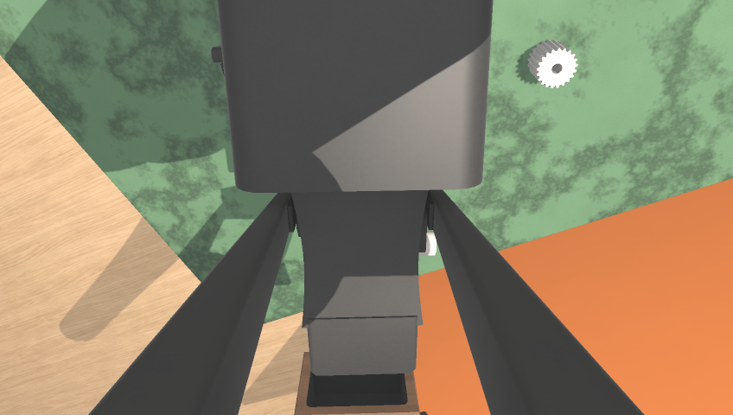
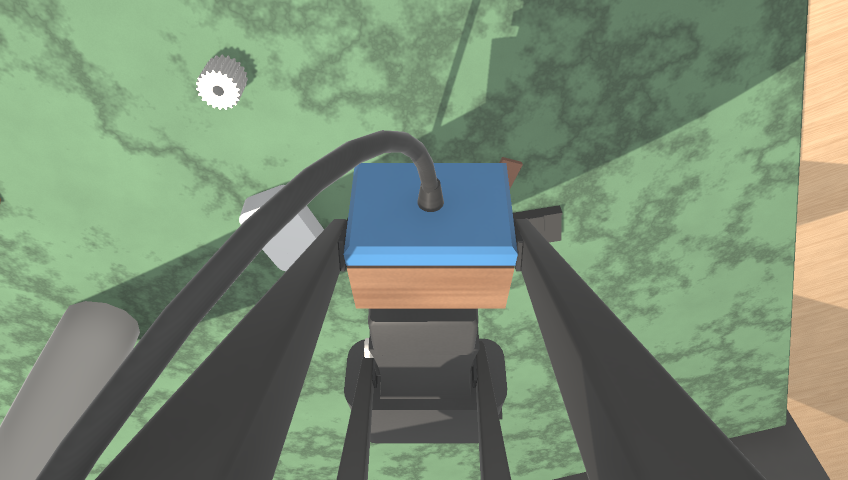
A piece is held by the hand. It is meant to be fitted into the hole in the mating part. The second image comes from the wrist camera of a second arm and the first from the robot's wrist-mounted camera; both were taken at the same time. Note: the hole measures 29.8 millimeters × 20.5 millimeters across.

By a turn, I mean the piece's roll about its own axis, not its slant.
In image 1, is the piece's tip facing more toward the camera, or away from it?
Away
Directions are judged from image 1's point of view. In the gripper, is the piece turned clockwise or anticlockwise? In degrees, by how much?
0°
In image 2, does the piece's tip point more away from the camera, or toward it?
Toward
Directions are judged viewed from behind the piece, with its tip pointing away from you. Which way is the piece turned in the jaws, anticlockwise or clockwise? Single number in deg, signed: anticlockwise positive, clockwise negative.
0
